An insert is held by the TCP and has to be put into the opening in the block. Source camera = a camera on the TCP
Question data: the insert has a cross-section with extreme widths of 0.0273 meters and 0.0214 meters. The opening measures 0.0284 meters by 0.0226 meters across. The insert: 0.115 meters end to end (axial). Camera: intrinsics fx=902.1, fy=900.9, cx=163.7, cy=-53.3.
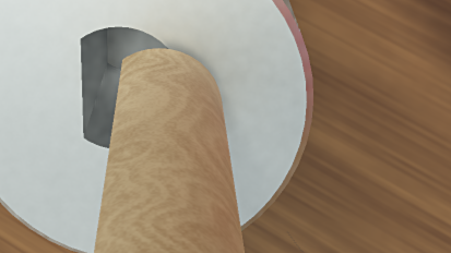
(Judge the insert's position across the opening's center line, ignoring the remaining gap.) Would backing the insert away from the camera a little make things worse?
Yes
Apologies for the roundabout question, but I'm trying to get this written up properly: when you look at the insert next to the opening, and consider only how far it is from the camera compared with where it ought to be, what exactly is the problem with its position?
It's too far from the camera
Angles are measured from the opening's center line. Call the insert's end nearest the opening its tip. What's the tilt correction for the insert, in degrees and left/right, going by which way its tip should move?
2° right
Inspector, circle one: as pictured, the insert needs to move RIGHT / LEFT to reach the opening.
Left
